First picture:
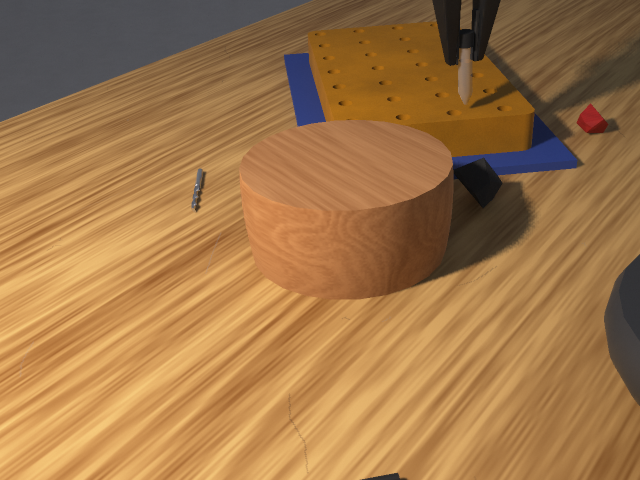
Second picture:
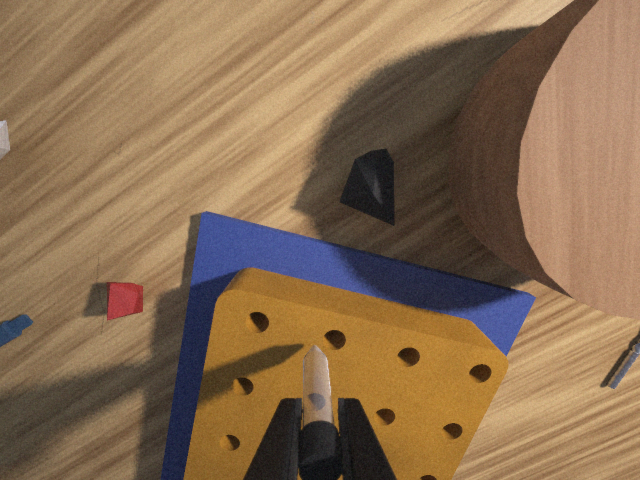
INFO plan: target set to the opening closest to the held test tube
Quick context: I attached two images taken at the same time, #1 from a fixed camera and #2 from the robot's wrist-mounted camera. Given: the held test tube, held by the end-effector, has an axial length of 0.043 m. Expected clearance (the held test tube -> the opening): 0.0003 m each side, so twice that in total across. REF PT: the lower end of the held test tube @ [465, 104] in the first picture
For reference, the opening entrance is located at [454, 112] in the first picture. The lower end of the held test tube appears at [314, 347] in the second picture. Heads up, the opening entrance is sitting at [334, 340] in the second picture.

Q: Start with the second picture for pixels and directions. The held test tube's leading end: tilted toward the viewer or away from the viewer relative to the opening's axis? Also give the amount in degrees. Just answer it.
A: toward, 1°
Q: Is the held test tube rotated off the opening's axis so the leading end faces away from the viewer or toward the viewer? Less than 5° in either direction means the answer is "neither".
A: neither
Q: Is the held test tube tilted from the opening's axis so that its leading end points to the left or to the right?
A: left
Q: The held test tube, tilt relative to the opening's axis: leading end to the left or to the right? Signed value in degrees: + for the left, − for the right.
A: 3
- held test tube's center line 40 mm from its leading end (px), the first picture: [464, 37]
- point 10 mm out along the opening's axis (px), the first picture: [454, 96]
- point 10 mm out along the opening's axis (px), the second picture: [335, 357]
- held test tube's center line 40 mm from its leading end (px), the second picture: [320, 455]
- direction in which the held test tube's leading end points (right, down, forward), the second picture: [-0.05, -0.27, 0.96]
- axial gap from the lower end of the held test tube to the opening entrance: 4 mm
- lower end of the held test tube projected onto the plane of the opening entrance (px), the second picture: [314, 341]
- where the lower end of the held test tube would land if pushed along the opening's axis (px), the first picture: [465, 110]
